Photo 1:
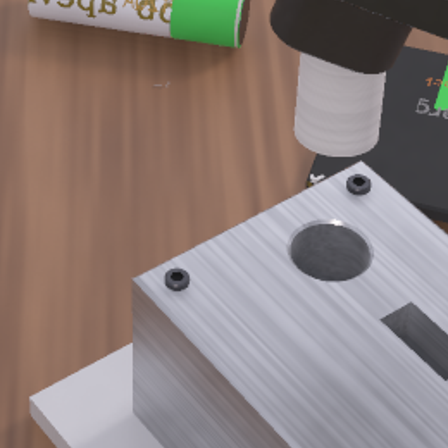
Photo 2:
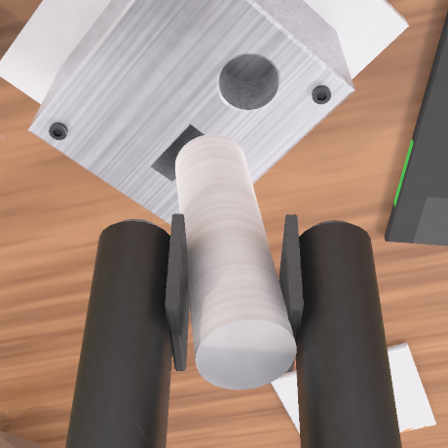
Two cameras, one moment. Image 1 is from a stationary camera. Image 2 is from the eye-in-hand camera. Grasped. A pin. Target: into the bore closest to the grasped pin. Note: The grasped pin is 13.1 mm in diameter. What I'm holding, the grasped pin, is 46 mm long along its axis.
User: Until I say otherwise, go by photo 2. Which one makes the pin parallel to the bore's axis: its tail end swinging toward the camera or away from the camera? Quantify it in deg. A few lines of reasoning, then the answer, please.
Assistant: If it were straight, the pin would be seen about 32° from end-on
It's seen about 32° from end-on
Its tail end leans 32 - 32 = 0°
Answer: 0 deg
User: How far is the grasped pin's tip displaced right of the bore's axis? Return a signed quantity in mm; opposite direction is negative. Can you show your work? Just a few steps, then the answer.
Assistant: Tip at (210, 165), bore at (248, 83)
Gap along the axis ≈ 34.6 mm
Pushed straight in, it lands at (215, 83)
Its miss has a component of 33.1 px left
Scale that way ≈ 4.43 px/mm
Offset = 33.1 / 4.43 = 7.5 mm
Answer: -7.5
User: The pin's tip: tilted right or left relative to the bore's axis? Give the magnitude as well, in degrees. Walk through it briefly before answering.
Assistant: Tip at (210, 165)
30 mm back along its center line: (230, 273)
If it were straight, that would be at (204, 274)
The difference has a component of 26.7 px right
At about 6.77 px/mm, that's 26.7 / 6.77 = 3.9 mm
Its tail end leans asin(3.9 / 30) = 7° that way, so its tip points left
Answer: 7 deg left
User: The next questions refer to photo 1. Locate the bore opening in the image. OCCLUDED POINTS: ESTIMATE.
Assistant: (330, 250)
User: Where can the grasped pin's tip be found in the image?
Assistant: (336, 132)
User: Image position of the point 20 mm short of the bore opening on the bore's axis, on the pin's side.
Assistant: (337, 166)
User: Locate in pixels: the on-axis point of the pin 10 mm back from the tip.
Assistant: (341, 79)
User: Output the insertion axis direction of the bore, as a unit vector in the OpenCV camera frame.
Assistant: [0.06, 0.77, 0.64]
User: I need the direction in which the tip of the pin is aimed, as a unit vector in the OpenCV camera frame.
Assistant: [0.03, 0.84, 0.54]
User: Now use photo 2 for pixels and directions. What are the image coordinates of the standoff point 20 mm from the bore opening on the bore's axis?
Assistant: (250, 127)
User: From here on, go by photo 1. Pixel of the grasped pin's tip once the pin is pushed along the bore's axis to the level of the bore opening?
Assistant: (322, 281)
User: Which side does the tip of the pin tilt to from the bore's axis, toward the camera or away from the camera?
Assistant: Toward
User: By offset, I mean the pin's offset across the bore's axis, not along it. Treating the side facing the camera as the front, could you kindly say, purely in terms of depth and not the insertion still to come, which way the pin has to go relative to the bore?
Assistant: Toward the back
